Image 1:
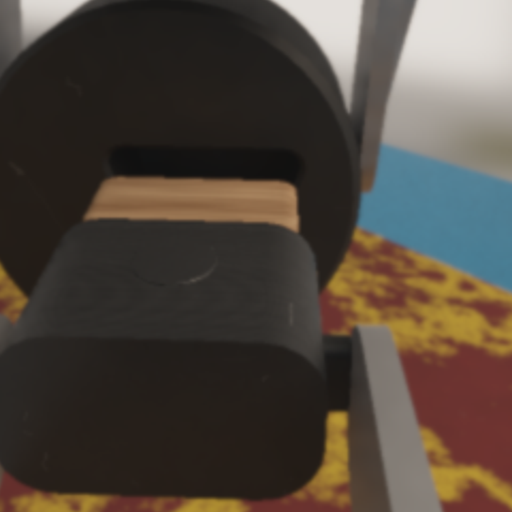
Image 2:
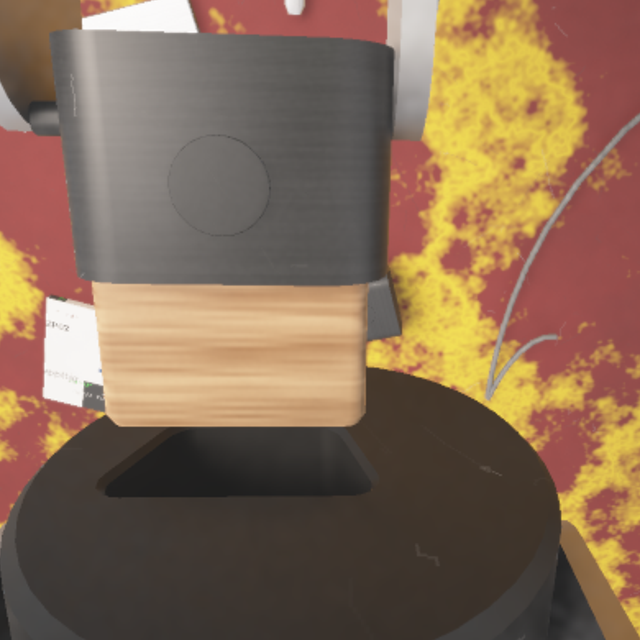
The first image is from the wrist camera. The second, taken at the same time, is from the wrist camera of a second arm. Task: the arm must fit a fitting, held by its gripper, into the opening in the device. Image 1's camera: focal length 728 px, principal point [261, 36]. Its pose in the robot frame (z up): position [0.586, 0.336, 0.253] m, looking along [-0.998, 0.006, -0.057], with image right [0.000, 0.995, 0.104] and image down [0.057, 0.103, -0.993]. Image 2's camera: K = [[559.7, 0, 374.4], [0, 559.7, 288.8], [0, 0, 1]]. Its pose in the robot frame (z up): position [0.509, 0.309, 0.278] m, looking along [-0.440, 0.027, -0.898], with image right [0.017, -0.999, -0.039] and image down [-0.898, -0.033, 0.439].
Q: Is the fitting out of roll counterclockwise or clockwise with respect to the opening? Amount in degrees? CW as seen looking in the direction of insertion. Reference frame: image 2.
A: 0°
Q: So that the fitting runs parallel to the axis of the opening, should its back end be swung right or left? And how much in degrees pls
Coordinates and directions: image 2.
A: 0°
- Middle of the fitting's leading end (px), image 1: [199, 219]
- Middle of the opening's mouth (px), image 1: [203, 197]
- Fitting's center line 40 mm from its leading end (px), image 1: [166, 377]
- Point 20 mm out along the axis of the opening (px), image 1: [192, 253]
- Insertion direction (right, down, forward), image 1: [0.02, -0.25, 0.97]
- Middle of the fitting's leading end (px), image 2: [246, 399]
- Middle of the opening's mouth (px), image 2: [248, 453]
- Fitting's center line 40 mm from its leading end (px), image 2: [235, 110]
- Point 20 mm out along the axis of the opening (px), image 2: [243, 326]
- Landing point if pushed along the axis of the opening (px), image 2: [248, 453]
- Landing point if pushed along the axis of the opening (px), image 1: [203, 197]
